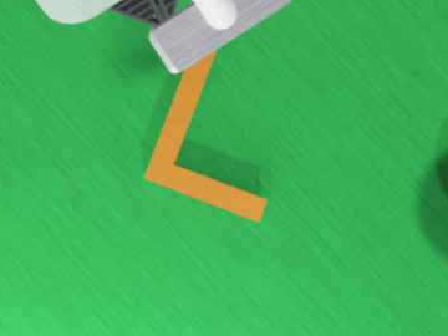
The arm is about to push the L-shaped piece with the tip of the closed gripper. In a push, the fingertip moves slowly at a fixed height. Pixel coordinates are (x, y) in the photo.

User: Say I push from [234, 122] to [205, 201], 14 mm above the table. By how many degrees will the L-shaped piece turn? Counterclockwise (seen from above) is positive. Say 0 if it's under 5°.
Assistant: -8
